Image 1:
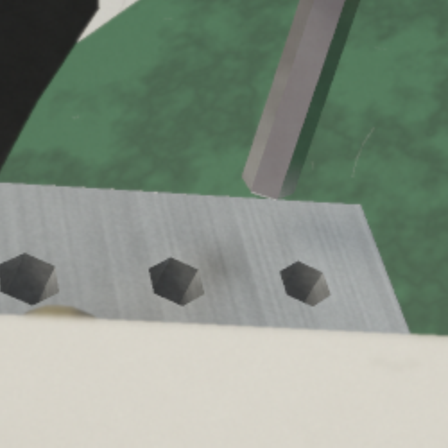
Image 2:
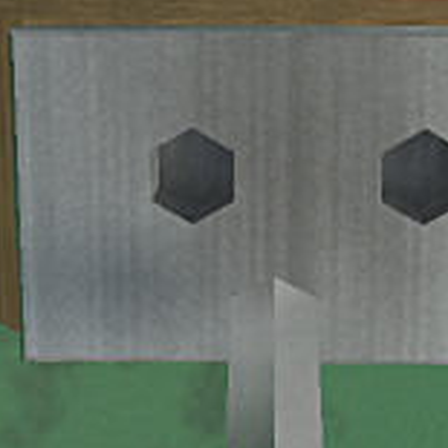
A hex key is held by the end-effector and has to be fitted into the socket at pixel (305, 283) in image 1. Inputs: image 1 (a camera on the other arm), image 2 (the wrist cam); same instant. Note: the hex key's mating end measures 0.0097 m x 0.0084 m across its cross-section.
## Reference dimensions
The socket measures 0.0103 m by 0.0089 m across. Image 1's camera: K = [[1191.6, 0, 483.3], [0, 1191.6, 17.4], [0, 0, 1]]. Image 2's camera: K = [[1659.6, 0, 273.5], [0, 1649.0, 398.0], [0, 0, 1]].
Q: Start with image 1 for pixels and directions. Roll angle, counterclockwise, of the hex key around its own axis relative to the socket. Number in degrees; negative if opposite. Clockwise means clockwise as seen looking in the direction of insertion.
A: 0

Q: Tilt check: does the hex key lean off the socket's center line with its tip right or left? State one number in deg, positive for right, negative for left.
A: 11

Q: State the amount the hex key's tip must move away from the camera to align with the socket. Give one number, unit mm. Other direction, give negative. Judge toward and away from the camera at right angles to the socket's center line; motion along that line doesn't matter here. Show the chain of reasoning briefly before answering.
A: Tip at (266, 187), socket at (305, 283)
Gap along the axis ≈ 10.6 mm
Pushed straight in, it lands at (244, 226)
Its miss has a component of 17.3 px away from the camera
Scale that way ≈ 3.9 px/mm
Offset = 17.3 / 3.9 = 4.4 mm
Answer: -4.4

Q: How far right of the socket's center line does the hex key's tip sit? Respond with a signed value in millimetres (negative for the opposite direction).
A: -14.8

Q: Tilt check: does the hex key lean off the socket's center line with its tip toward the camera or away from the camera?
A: toward

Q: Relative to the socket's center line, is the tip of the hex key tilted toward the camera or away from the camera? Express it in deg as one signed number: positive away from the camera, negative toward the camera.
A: -13
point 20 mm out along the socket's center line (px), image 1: (352, 209)
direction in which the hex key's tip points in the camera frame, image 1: [-0.34, 0.90, 0.28]
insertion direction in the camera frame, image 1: [-0.48, 0.74, 0.48]
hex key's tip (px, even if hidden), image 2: (274, 316)
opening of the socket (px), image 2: (192, 176)
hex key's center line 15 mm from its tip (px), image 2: (274, 394)
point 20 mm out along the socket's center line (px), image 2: (177, 205)
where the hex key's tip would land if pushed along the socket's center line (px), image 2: (275, 294)

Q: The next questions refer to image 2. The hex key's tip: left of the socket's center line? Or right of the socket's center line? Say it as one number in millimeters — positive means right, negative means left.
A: 8.8

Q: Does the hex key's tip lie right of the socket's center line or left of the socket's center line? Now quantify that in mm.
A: right, 8.8 mm

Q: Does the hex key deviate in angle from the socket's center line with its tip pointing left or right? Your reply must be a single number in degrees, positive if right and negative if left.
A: -1
